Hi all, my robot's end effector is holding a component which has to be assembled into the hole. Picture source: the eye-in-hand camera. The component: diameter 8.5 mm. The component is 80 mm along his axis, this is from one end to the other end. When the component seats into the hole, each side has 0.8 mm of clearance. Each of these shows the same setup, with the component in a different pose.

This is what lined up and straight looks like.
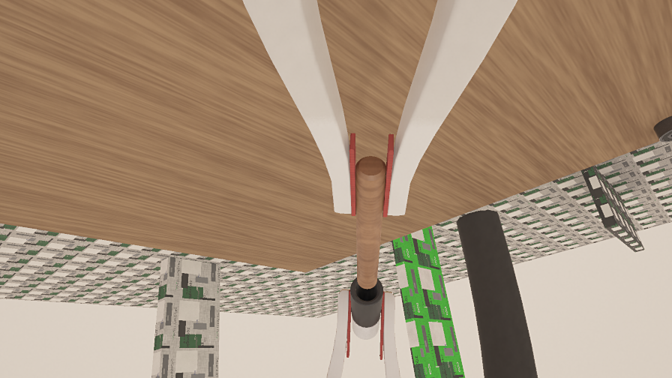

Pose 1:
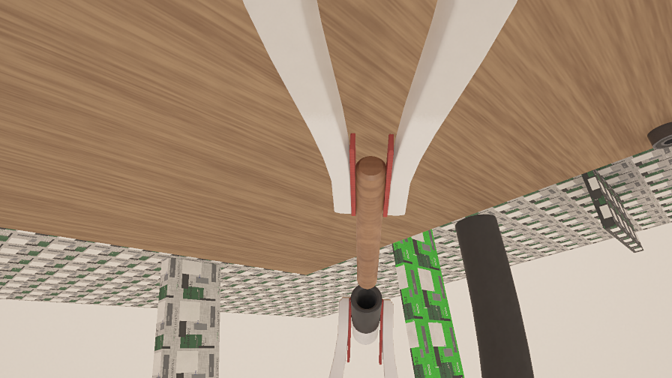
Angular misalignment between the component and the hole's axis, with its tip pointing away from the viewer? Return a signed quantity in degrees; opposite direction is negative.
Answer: 0
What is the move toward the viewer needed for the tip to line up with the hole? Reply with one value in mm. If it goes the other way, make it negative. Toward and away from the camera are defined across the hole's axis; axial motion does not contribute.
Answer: 0
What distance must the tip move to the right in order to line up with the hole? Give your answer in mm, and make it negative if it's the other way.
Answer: 0
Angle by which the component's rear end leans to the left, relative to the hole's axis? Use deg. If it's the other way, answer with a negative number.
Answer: 0
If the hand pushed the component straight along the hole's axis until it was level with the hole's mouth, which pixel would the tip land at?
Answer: [366, 298]
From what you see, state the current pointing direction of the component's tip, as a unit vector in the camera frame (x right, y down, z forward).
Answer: [0.05, 0.57, 0.82]

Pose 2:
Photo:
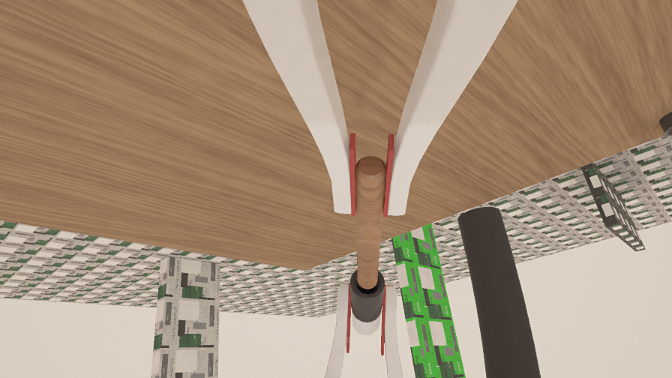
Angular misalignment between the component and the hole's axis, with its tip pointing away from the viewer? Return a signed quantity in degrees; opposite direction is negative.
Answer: 0
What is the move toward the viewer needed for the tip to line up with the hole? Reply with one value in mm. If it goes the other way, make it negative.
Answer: 0
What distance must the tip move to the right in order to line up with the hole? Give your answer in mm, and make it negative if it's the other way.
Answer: 0
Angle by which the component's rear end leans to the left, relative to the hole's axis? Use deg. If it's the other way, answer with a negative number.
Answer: 0
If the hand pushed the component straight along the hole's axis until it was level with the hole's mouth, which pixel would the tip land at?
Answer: [367, 282]
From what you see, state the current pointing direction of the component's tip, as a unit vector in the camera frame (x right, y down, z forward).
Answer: [0.05, 0.57, 0.82]

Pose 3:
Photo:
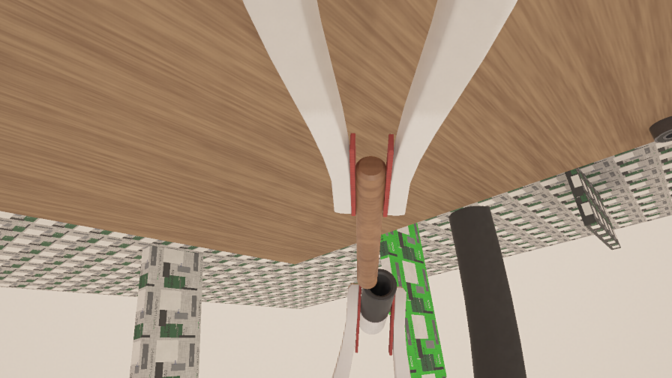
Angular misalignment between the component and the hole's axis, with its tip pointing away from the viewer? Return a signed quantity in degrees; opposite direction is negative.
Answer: 0
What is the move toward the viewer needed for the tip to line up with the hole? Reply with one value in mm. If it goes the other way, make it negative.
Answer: -2
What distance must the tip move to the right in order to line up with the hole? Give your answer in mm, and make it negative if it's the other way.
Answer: 6
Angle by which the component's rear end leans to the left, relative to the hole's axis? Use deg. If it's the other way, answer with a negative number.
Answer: 3
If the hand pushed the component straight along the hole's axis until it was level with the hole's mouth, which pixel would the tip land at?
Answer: [366, 284]
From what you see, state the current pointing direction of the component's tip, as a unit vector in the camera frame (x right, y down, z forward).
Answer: [0.05, 0.57, 0.82]

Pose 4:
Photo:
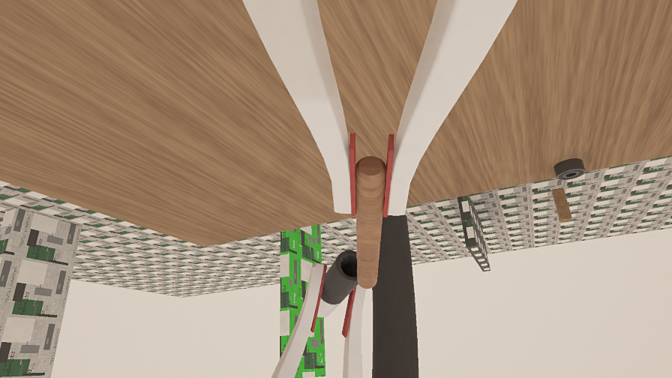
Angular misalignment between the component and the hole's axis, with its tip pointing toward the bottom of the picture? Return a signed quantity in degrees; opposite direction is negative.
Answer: 1
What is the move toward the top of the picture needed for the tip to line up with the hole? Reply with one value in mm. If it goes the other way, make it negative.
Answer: 8
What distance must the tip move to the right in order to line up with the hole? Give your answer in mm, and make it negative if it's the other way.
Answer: -5
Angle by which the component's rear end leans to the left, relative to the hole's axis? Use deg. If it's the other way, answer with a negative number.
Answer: 19
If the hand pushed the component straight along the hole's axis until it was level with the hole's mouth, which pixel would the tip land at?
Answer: [364, 282]
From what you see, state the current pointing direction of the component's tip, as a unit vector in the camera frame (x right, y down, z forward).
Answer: [0.05, 0.57, 0.82]

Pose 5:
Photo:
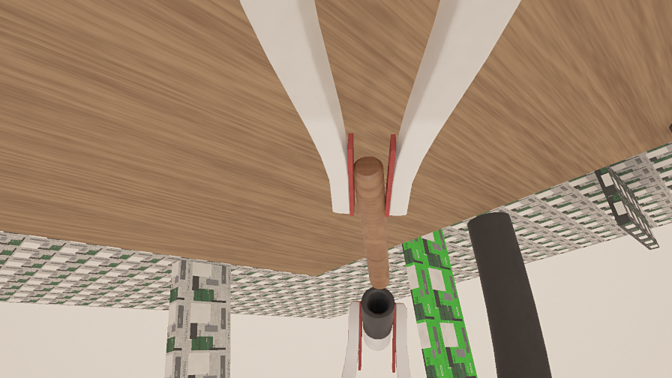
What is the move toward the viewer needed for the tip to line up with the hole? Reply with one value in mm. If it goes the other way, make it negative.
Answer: 6
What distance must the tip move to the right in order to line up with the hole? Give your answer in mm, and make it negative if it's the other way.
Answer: 0
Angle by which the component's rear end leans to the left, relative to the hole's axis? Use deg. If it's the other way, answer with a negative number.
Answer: 3
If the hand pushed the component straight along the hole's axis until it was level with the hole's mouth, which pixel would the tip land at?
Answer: [379, 290]
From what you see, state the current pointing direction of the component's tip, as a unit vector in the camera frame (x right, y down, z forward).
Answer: [0.13, 0.57, 0.81]

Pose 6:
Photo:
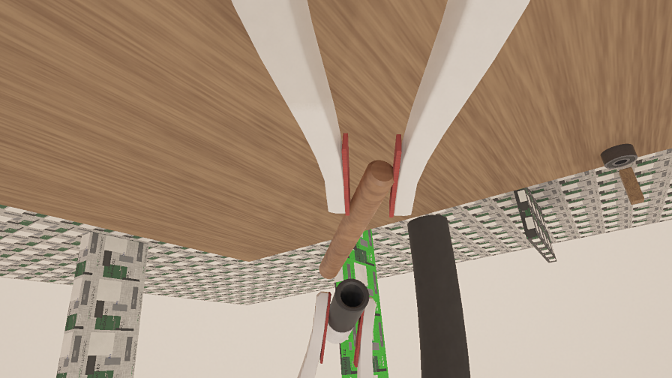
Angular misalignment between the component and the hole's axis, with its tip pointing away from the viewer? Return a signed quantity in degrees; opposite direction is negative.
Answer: 1
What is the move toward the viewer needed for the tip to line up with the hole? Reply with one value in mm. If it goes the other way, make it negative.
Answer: 5
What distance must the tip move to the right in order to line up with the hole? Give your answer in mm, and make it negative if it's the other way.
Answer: 13
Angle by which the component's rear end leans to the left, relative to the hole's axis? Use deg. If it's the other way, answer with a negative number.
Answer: -5
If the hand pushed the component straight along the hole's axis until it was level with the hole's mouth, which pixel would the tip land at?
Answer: [327, 272]
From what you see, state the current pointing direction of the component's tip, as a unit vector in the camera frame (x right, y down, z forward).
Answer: [-0.20, 0.50, 0.84]

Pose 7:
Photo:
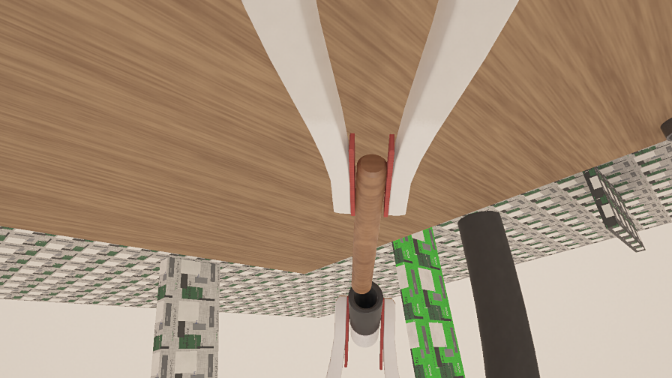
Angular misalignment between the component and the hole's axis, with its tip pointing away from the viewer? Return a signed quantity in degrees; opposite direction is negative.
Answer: -2
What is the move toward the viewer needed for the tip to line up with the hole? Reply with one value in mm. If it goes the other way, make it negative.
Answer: 4
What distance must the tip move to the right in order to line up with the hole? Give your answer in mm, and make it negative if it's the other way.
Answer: 2
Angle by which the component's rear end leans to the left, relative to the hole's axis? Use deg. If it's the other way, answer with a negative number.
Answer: -2
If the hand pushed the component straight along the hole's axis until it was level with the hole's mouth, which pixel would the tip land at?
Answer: [361, 287]
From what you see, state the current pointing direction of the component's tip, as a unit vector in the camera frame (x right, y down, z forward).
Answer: [0.01, 0.60, 0.80]
